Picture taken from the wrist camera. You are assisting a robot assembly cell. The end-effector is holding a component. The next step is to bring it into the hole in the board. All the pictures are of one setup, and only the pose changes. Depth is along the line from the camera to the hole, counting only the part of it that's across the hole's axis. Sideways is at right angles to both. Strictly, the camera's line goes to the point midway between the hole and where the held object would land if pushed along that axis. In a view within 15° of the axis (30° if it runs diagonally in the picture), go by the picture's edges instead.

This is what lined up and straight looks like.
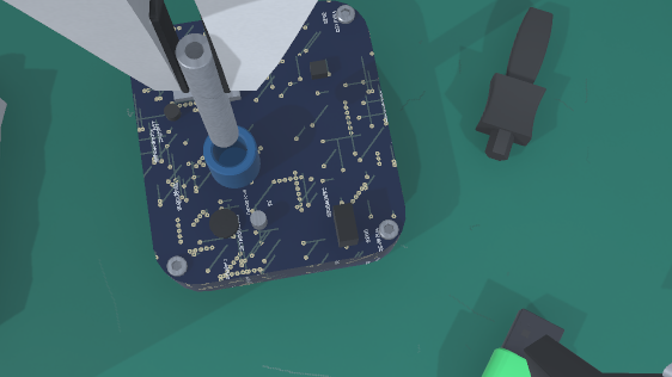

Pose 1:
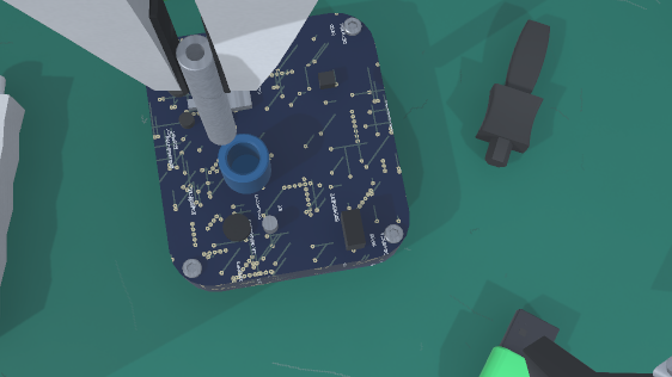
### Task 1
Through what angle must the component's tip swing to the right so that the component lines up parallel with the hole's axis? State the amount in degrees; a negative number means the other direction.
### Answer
0.0
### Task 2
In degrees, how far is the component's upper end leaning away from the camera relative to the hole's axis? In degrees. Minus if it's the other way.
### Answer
-0.2
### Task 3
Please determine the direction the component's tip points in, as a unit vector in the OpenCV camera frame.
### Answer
[-0.01, 0.20, 0.98]

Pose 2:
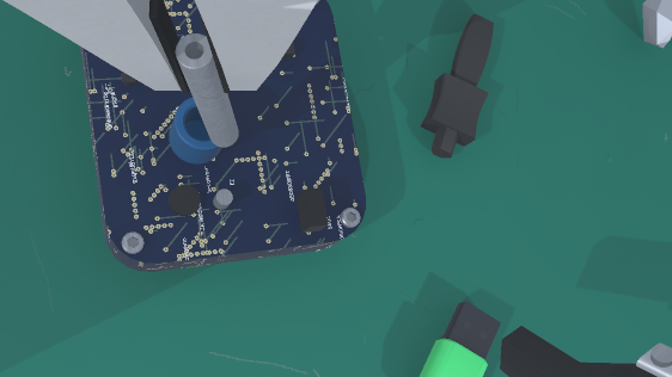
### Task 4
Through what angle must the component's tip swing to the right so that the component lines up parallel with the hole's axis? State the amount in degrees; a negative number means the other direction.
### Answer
-15.1
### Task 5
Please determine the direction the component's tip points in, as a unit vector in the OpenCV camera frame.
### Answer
[0.00, 0.22, 0.98]

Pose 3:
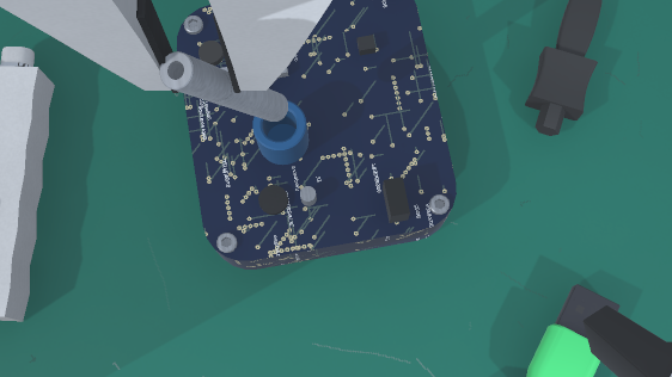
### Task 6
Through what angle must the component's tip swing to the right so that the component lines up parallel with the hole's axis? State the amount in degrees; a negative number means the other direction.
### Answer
-20.1
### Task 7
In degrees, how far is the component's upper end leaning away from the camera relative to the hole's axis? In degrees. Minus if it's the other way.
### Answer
-7.1
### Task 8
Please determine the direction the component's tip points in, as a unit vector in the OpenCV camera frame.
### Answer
[0.34, 0.01, 0.94]

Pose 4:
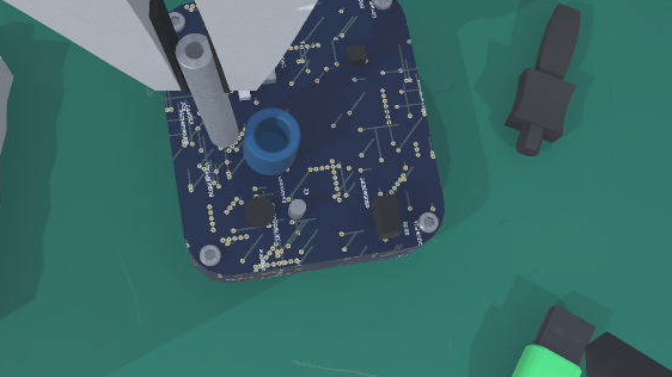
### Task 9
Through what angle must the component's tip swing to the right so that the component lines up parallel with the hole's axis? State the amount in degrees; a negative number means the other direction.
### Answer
-6.8
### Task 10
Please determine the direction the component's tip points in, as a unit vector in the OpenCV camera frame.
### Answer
[0.00, 0.22, 0.98]

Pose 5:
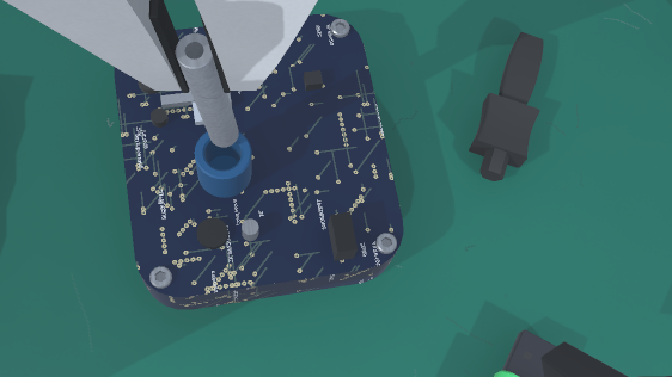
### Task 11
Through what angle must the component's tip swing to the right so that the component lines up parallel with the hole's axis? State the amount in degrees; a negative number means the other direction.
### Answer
-5.3
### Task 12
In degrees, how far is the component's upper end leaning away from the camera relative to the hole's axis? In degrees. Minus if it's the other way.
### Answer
-5.8
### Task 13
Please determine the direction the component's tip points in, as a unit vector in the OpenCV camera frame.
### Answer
[0.00, 0.22, 0.98]

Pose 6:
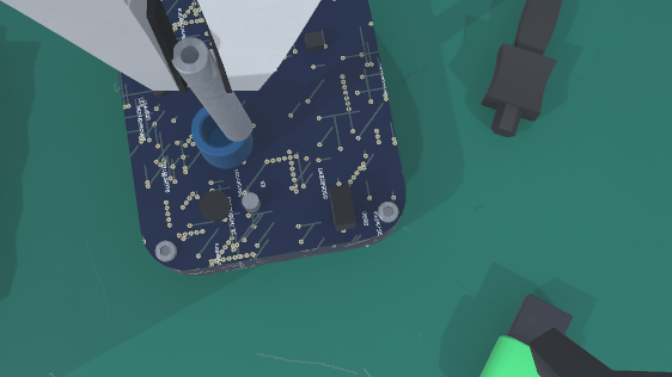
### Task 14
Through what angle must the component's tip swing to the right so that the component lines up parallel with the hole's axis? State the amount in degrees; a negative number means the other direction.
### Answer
-3.9
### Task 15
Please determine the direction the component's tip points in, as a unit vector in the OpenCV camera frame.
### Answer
[0.09, 0.17, 0.98]
